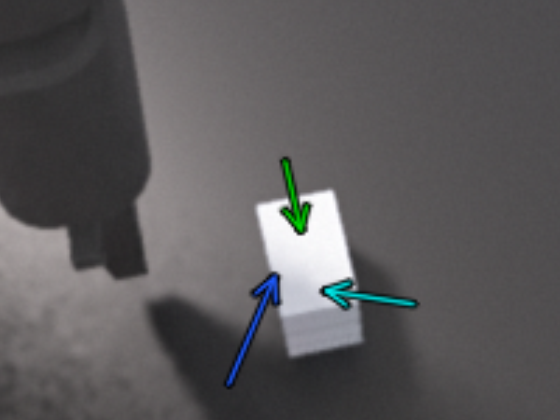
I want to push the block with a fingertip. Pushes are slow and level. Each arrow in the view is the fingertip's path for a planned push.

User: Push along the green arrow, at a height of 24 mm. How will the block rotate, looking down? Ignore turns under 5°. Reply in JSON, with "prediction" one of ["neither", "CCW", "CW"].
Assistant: {"prediction": "neither"}
